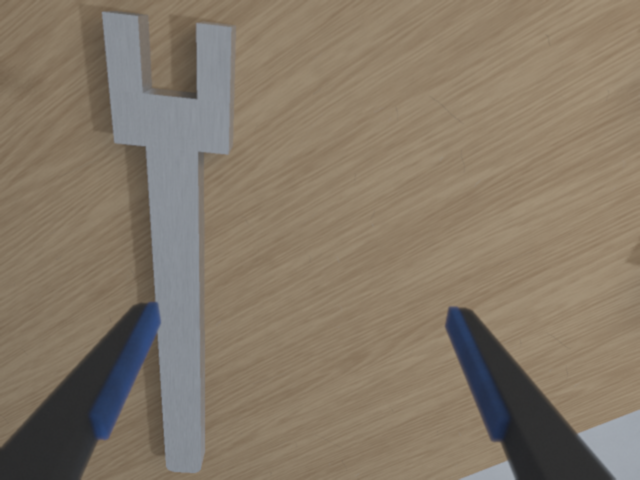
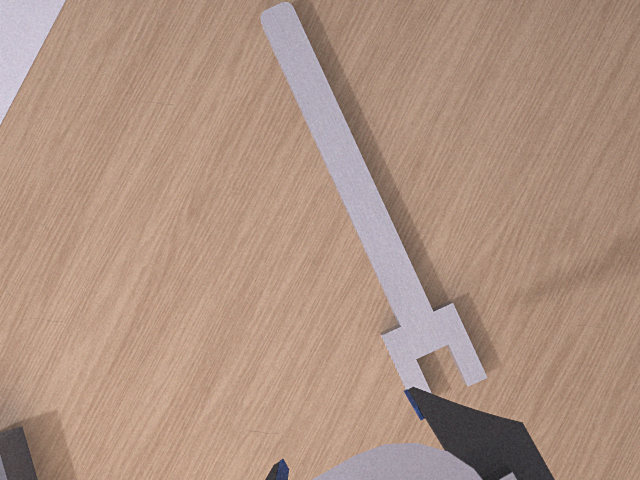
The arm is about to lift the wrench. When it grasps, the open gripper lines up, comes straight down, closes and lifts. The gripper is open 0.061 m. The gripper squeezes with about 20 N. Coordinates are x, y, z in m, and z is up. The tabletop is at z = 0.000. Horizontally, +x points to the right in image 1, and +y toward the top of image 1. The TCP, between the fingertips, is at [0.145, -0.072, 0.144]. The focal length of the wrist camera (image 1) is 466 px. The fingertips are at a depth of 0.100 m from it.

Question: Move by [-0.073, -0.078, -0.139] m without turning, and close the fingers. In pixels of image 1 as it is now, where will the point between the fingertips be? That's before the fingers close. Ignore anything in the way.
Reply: [177, 278]

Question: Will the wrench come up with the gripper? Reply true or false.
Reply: true

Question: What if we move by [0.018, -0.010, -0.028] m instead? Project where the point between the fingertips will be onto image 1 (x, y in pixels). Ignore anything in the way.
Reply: [372, 282]

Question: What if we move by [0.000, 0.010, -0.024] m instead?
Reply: [304, 223]
